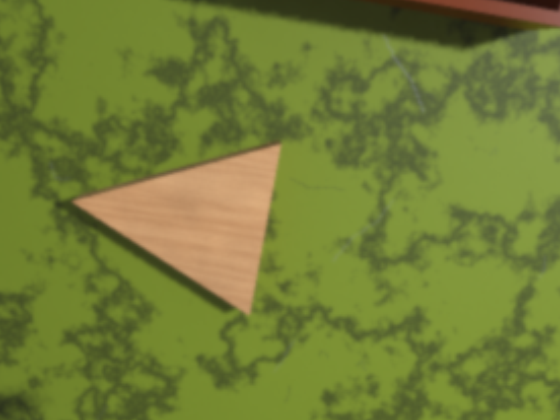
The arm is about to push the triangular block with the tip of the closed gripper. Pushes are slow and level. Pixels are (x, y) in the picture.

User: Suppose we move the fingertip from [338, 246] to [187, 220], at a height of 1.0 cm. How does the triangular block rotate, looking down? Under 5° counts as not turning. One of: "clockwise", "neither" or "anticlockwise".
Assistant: neither

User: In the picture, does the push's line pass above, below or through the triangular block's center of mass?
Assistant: Through it

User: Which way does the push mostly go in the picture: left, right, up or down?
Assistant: left
